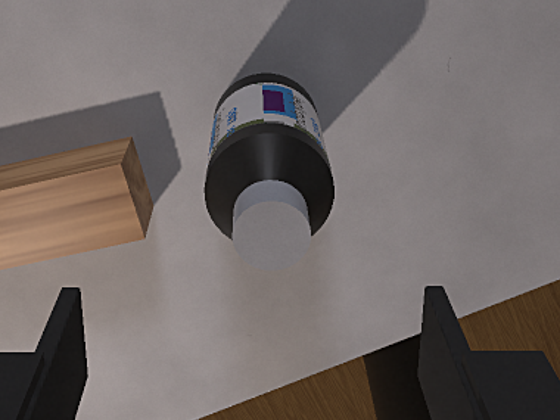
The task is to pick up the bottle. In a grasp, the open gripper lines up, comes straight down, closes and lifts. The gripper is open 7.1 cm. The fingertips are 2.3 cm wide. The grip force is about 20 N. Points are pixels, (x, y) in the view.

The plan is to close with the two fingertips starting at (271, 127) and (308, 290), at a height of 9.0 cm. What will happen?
It's held firmly, and lifts cleanly.
